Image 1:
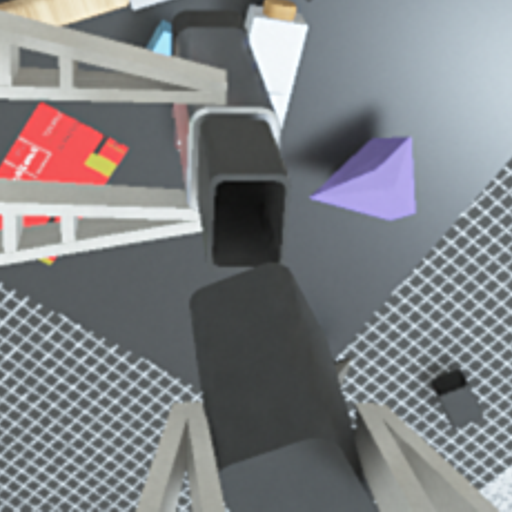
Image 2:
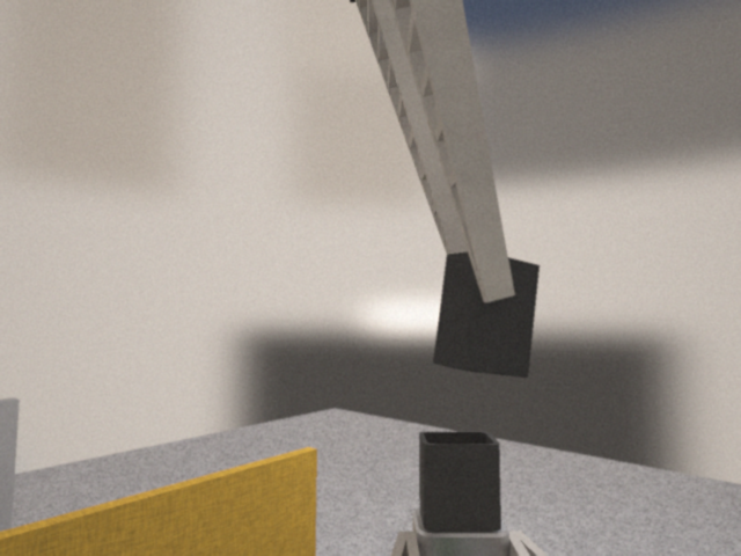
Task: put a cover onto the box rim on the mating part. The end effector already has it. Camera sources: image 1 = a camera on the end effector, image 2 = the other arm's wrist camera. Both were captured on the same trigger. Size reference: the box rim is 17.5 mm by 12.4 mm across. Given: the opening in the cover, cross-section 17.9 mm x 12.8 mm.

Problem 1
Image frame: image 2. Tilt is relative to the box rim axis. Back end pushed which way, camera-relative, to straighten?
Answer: Toward the camera.

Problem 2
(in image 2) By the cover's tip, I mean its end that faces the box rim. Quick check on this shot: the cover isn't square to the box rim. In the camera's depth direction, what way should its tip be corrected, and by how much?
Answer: Away from the camera, 3°

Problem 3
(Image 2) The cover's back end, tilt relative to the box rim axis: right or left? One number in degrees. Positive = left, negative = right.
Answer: -8

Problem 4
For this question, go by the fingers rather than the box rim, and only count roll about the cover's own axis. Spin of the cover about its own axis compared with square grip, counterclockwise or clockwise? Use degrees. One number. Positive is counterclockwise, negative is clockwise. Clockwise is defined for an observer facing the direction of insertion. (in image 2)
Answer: 26

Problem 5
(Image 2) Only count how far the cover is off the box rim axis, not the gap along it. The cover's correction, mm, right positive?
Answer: -5.4 mm

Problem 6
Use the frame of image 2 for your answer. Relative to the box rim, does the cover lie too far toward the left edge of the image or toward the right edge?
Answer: It lies too far toward the right edge.

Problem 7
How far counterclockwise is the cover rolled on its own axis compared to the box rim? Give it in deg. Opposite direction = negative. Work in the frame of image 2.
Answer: 26

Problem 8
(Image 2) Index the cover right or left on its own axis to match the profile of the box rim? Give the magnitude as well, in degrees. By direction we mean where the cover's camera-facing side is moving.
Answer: left, 26°
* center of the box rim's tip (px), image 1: (248, 224)
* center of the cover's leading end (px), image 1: (259, 322)
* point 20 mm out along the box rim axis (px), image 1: (269, 309)
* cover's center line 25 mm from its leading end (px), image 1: (296, 490)
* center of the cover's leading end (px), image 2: (479, 370)
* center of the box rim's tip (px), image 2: (457, 437)
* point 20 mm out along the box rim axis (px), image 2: (456, 352)
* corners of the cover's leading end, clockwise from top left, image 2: (427, 362), (491, 369), (534, 378), (465, 371)
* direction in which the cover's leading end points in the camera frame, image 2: [-0.14, 0.98, -0.11]
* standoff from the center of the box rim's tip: 15.7 mm
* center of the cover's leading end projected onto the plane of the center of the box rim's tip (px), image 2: (481, 438)
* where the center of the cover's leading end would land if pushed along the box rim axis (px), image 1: (244, 255)

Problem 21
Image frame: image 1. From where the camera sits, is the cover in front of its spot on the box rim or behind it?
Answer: behind

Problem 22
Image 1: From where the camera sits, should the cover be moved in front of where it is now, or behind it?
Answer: in front
